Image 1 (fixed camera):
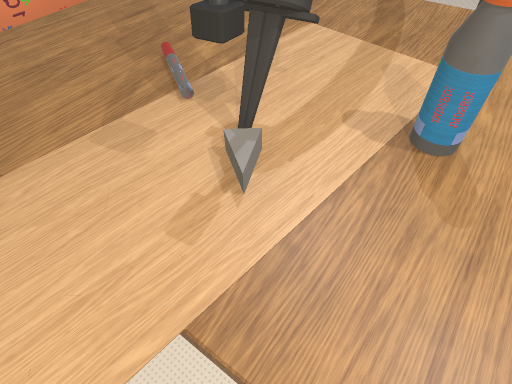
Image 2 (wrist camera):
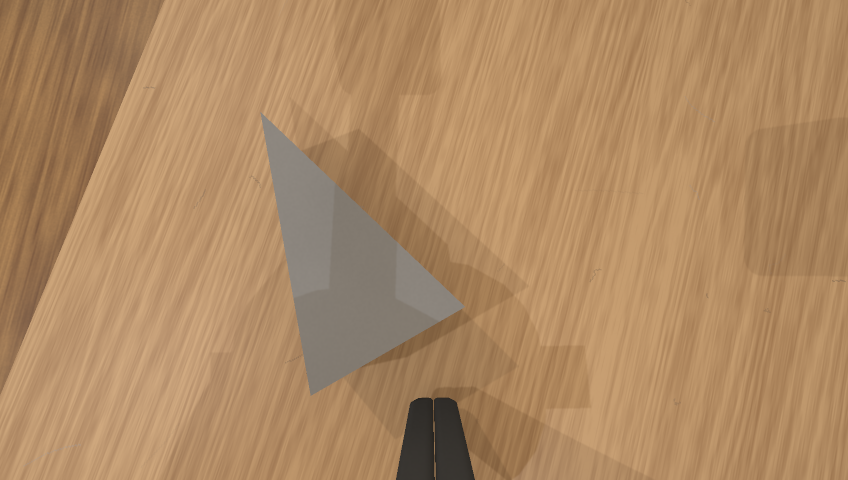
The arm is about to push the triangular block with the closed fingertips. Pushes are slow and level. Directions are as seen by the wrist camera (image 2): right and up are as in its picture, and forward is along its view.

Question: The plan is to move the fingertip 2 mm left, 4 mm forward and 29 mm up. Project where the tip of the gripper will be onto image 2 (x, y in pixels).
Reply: [425, 300]

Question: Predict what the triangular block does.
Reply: It slides, and turns counterclockwise by about 15° (seen from above).

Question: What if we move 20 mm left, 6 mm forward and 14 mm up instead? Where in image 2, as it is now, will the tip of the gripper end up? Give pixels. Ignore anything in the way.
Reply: [362, 351]
